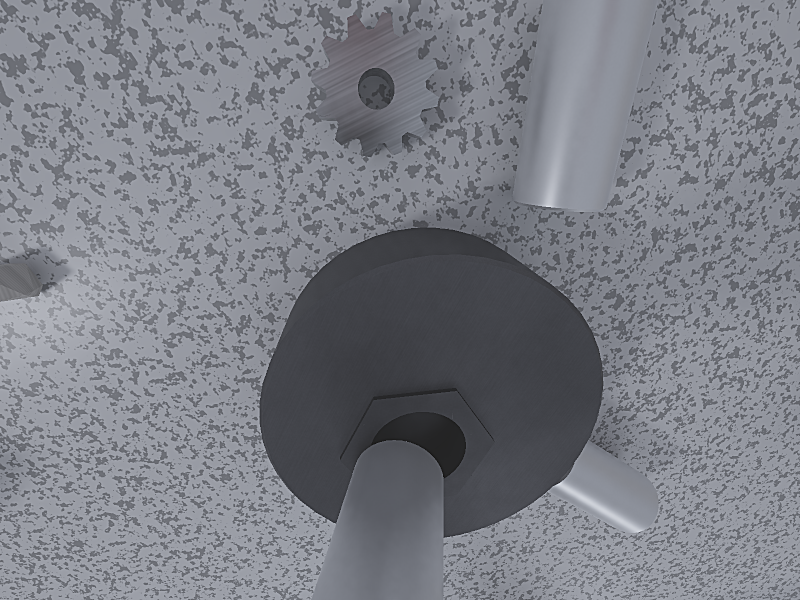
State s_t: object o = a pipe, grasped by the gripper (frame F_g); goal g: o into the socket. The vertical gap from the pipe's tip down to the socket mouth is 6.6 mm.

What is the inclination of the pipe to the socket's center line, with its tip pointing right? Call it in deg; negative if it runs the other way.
11
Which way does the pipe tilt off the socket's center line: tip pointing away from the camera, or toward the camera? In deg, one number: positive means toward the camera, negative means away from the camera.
-8
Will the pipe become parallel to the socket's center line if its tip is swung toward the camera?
Yes
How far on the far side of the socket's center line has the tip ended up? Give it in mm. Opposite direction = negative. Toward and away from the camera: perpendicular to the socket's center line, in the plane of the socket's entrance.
5
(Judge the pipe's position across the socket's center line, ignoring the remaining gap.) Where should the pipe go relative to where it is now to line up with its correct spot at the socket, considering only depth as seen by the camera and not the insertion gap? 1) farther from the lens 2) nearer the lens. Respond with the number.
2
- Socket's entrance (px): (418, 451)
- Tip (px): (398, 479)
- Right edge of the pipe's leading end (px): (443, 477)
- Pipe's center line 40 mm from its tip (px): (380, 590)
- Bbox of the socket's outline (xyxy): [369, 411, 465, 487]
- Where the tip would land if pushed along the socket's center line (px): (396, 464)
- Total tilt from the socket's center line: 14 degrees
